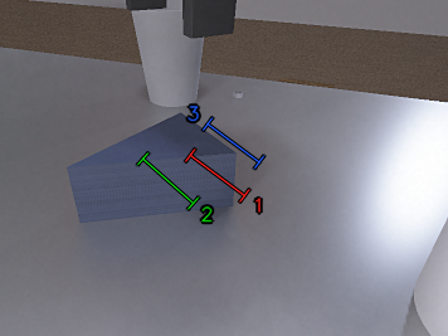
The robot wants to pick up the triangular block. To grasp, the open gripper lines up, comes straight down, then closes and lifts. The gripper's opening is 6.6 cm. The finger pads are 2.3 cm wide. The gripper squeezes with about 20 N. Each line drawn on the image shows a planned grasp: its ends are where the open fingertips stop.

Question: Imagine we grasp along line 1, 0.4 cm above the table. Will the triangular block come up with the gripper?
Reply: No
